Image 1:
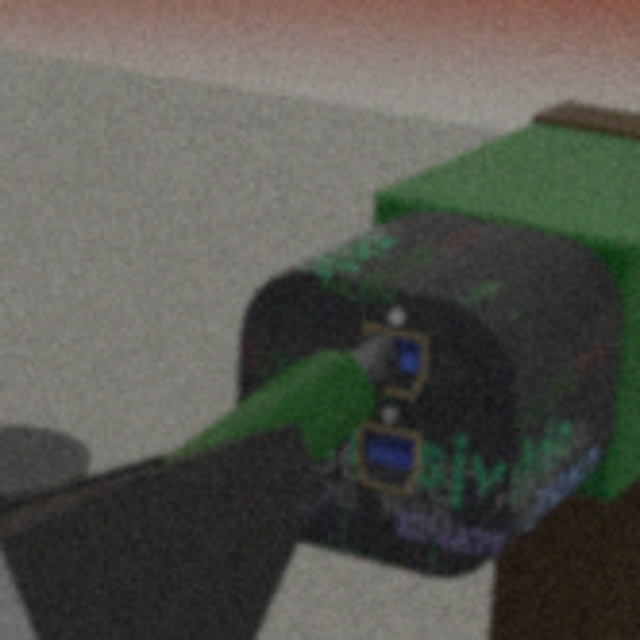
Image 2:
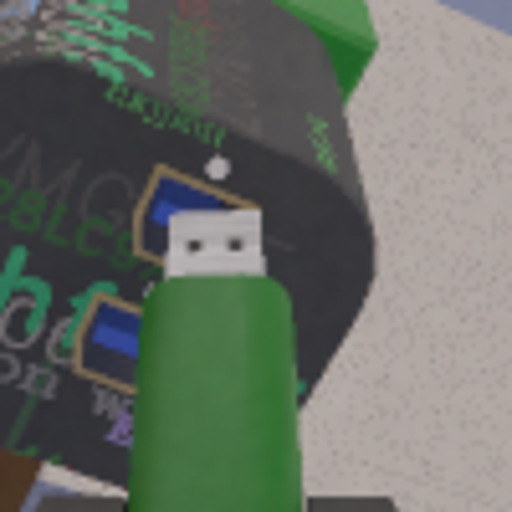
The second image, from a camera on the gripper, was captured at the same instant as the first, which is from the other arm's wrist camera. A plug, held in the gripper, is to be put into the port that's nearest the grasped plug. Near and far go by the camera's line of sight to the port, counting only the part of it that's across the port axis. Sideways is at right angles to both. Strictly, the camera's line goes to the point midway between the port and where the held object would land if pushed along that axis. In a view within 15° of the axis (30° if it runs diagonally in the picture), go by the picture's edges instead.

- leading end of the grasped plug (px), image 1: (376, 358)
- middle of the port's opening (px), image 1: (394, 362)
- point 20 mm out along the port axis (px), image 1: (325, 404)
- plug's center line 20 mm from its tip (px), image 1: (303, 413)
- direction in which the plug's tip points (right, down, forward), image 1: [0.37, -0.24, 0.90]
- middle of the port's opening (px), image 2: (187, 226)
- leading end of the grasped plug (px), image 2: (217, 245)
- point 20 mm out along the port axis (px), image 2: (191, 337)
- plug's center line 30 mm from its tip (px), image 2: (217, 463)
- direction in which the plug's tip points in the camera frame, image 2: [-0.03, -0.64, 0.77]
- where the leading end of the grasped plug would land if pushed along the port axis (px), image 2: (214, 202)
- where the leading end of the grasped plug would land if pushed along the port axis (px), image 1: (403, 341)
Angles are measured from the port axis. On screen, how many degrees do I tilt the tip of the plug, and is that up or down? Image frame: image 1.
4°, down
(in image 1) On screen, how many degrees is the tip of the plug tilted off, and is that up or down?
4°, up
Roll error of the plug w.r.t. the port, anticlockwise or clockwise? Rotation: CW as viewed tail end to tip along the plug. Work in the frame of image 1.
anticlockwise
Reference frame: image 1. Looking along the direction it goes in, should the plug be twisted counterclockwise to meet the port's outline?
No.
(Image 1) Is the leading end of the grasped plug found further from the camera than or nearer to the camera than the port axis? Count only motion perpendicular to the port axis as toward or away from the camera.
nearer
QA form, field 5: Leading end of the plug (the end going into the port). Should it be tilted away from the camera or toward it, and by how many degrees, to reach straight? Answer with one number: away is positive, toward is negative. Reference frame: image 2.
4°
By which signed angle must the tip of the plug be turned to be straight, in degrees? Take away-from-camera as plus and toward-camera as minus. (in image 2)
+4°
